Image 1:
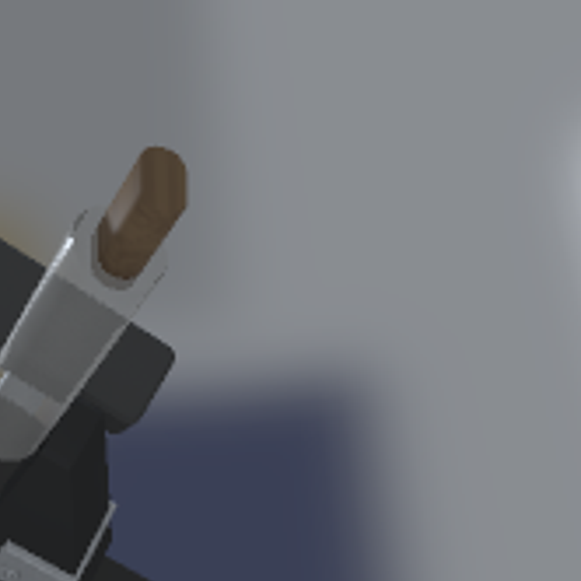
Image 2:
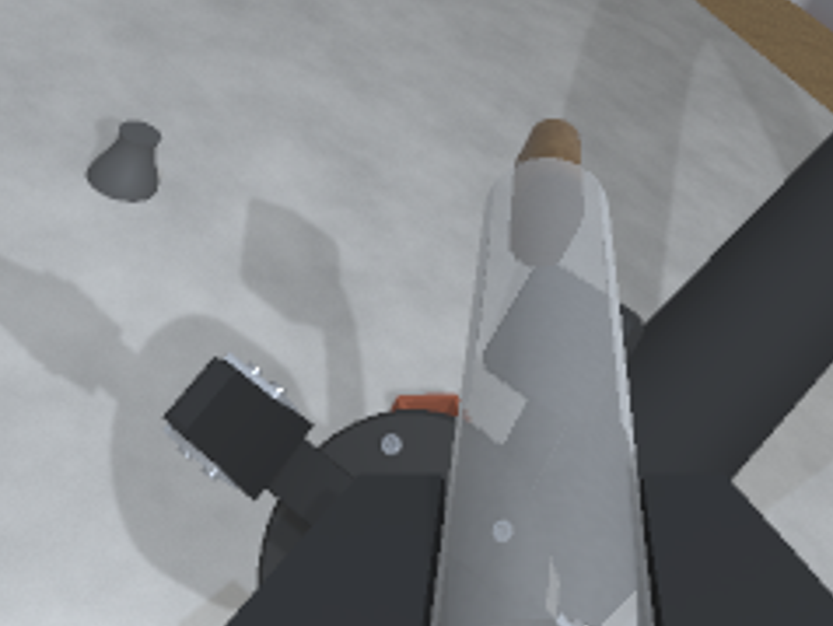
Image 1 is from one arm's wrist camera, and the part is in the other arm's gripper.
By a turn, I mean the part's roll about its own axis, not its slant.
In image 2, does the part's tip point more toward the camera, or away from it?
away

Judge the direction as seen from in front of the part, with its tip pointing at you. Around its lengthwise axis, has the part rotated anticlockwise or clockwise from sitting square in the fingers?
anticlockwise
